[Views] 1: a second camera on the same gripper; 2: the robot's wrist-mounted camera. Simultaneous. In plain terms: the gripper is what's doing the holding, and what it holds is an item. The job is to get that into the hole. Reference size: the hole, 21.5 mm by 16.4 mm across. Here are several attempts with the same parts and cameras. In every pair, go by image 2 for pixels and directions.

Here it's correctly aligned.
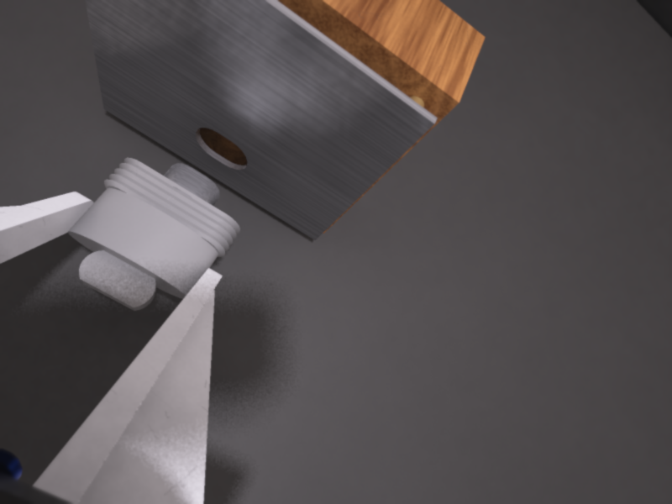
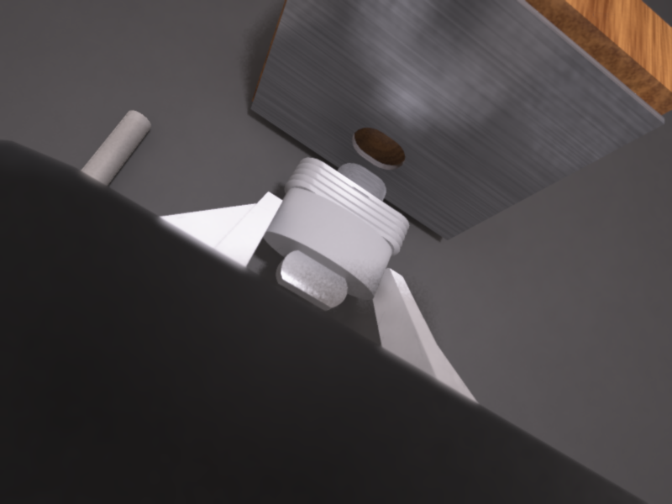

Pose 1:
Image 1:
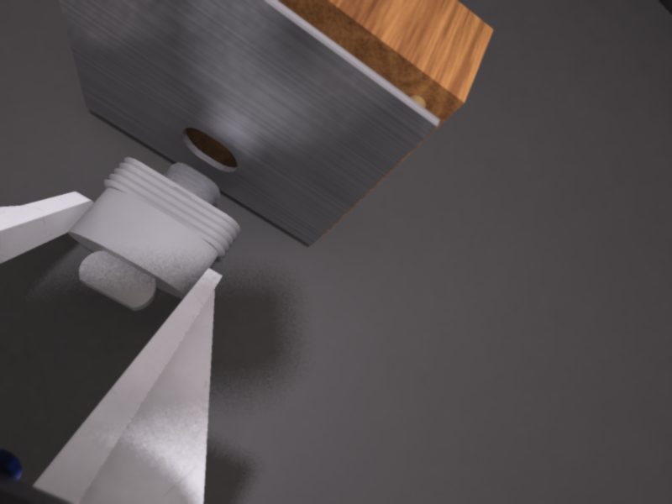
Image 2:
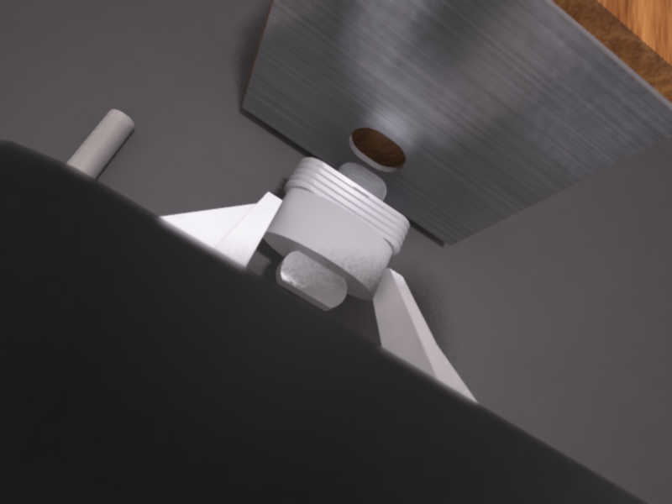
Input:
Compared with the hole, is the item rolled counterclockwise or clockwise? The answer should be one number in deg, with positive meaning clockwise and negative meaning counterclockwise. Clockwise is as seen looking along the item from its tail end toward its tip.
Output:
0
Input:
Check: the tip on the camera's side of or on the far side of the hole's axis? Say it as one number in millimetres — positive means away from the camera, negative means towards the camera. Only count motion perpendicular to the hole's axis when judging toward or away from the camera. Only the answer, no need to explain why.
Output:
6.2
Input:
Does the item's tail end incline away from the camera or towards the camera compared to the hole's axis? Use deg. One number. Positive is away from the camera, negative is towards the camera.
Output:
0
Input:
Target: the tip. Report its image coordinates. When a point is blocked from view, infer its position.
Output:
(363, 180)

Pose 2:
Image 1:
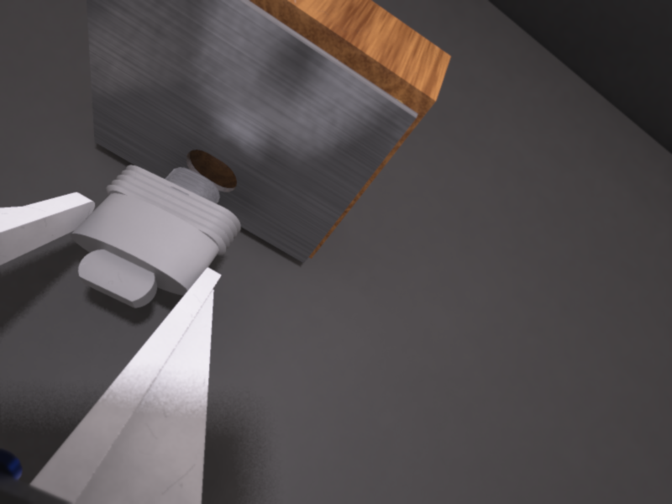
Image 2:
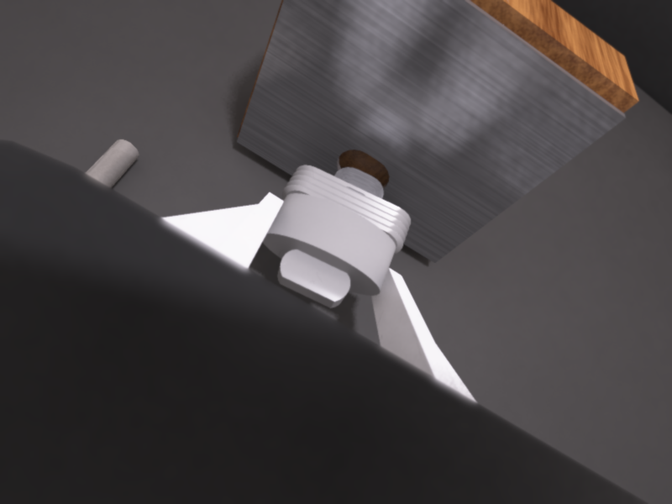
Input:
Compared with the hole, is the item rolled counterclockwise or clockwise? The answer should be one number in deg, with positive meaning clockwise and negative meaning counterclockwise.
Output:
-9
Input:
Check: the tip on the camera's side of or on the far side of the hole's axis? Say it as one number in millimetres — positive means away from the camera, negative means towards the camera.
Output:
-4.0
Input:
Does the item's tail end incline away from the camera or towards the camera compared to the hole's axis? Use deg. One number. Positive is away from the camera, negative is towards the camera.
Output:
5
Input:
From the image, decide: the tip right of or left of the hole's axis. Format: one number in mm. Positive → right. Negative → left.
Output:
0.9
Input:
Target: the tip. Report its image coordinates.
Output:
(359, 184)

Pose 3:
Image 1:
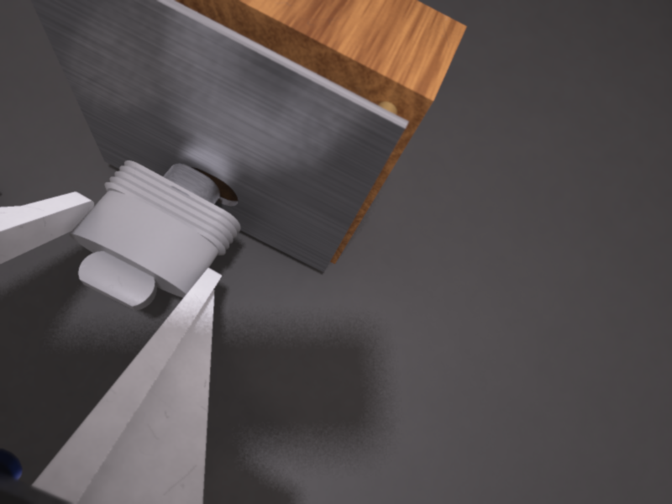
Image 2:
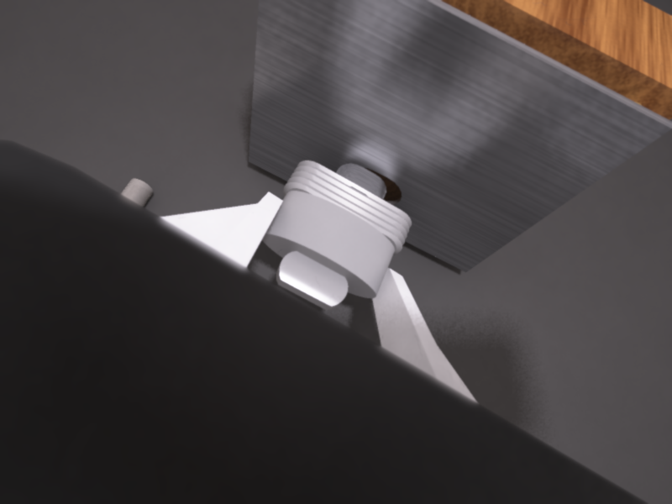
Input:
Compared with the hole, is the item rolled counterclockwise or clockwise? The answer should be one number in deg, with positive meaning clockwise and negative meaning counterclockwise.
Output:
4
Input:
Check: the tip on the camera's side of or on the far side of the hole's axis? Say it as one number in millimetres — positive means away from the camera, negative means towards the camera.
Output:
-2.4
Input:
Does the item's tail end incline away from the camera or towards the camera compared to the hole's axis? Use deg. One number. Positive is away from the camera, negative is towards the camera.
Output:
0
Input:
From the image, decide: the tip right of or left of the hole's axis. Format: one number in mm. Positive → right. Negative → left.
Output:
-4.6
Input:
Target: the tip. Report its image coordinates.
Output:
(362, 180)

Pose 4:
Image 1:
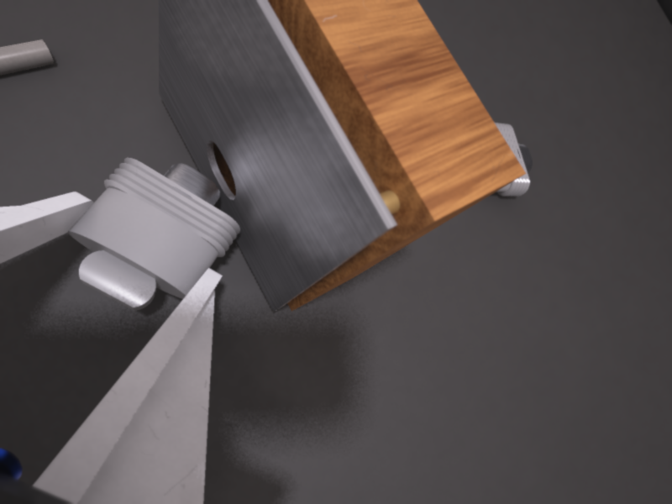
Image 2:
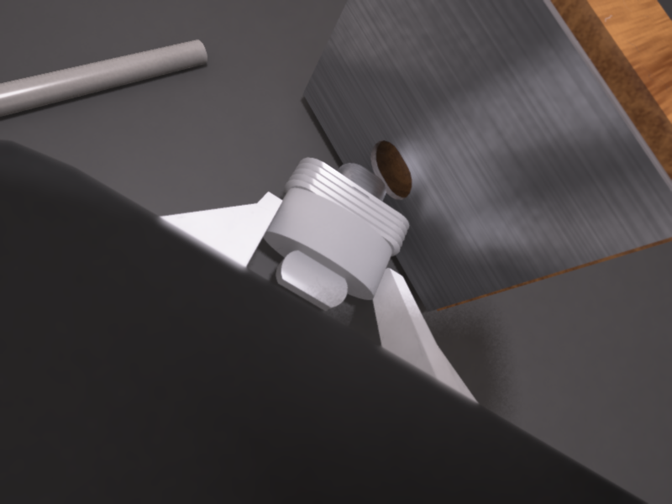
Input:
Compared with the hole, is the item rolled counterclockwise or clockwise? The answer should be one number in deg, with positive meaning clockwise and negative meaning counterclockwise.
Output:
0
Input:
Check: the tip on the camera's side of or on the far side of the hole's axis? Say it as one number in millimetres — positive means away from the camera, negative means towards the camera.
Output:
8.0
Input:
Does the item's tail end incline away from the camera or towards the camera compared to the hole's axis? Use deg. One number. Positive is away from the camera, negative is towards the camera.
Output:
-10
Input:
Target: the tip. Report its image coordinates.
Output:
(362, 180)
